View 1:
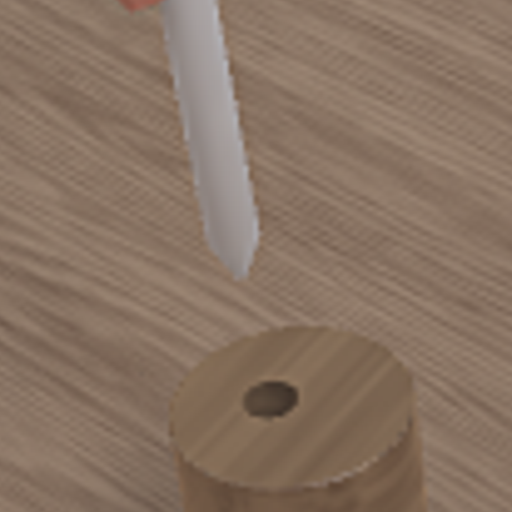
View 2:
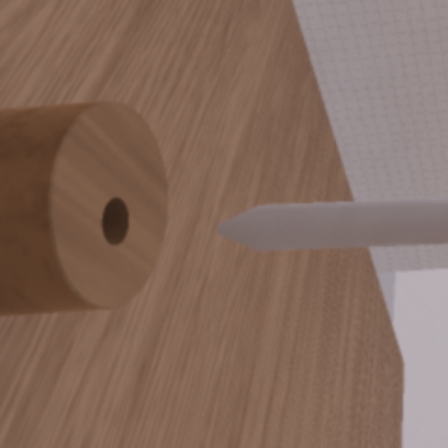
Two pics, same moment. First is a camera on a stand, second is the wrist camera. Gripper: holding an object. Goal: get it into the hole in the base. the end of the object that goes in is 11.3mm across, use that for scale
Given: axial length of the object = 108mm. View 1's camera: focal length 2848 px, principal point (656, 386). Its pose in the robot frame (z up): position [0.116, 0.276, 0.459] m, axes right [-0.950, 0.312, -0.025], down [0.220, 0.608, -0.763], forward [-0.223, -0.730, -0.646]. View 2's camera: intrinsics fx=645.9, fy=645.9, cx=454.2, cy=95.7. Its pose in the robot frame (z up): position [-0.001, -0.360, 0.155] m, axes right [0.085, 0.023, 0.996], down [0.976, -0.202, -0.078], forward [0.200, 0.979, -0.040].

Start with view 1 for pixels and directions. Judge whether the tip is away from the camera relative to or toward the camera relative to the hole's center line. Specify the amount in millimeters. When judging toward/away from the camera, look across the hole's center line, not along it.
6.3 mm away
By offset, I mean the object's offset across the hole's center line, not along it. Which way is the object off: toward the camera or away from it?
Away from the camera, 6.3 mm.
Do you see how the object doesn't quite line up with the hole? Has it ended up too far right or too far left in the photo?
It's ended up too far left.
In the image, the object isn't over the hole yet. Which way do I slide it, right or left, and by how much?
Right, 2.4 mm
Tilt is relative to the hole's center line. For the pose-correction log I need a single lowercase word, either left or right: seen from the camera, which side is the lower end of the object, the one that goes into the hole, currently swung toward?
right
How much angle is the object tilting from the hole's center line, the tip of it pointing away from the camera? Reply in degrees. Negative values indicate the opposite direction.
+1
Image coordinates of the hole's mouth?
(270, 399)
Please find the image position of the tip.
(240, 274)
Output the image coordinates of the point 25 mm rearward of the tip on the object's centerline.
(222, 180)
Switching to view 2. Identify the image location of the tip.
(219, 229)
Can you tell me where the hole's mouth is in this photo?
(116, 221)
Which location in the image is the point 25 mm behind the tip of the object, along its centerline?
(318, 225)
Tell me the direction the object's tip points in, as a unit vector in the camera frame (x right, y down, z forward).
[-1.00, 0.04, 0.03]
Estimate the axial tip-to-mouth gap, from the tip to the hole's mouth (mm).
29.9
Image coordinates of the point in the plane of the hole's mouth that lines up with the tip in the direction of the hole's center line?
(103, 237)
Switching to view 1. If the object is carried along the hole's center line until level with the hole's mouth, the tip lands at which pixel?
(256, 382)
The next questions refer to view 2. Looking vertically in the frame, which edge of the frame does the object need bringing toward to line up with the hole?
The top edge
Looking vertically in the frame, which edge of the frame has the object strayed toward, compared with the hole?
The bottom edge
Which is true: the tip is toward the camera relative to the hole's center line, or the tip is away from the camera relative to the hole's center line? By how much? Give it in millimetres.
5.5 mm toward
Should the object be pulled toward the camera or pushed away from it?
pushed
